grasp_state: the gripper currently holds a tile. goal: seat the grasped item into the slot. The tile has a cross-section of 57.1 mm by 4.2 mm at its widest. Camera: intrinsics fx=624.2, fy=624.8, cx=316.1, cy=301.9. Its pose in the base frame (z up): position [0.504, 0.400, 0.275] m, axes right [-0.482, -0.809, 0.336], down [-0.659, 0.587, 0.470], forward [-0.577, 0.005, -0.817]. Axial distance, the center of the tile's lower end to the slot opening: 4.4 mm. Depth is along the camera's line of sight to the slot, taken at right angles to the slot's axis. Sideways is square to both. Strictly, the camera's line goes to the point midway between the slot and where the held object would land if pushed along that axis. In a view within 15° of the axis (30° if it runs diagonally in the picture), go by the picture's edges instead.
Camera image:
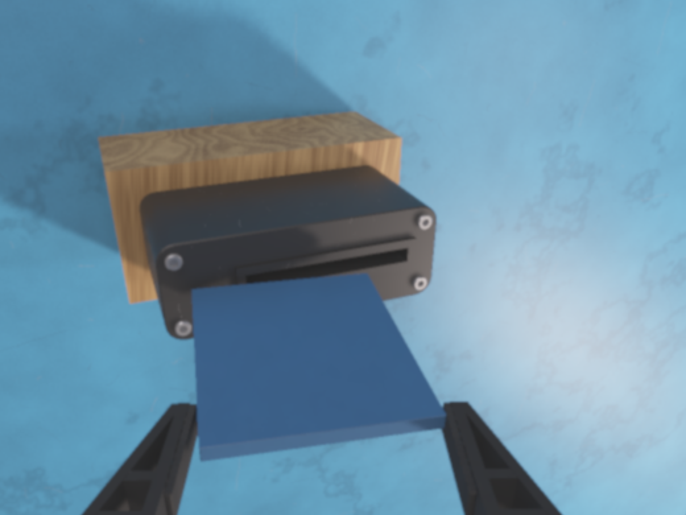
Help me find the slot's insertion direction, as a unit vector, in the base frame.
[0.00, 0.00, -1.00]

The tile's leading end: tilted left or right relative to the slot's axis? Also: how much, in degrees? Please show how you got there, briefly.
Leading end at (281, 286)
50 mm back along its center line: (309, 380)
If it were straight, that would be at (337, 373)
The difference has a component of 26.5 px left
At about 3.88 px/mm, that's 26.5 / 3.88 = 6.8 mm
Its tail end leans asin(6.8 / 50) = 8° that way, so its leading end points right
Answer: right, 8 deg

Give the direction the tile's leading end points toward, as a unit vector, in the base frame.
[-0.06, -0.14, -0.99]

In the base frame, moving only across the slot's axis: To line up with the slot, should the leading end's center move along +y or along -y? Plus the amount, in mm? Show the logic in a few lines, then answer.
Move right ≈ 16.5 mm, along [0.01, -1.00, 0.00]
Move to the far side ≈ 8.5 mm, along [-1.00, -0.01, 0.00]
y: 16.5 × -1.0 + 8.5 × -0.01 = -16.6 mm
Answer: -y, 16.6 mm

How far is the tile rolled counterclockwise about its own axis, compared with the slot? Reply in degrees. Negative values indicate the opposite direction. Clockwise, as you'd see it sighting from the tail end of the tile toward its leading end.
-1

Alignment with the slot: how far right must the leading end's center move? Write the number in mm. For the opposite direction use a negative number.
16.5

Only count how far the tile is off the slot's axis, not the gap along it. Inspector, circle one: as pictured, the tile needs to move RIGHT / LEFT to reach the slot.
Right

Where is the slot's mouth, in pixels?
(330, 268)

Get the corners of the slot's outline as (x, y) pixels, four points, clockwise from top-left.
(245, 275), (408, 247), (407, 261), (246, 290)

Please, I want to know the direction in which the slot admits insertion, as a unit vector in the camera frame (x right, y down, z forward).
[-0.34, -0.47, 0.82]

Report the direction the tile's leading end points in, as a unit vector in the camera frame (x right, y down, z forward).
[-0.19, -0.50, 0.84]

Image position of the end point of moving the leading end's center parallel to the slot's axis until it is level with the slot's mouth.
(277, 280)

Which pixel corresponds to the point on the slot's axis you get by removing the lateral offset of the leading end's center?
(334, 273)
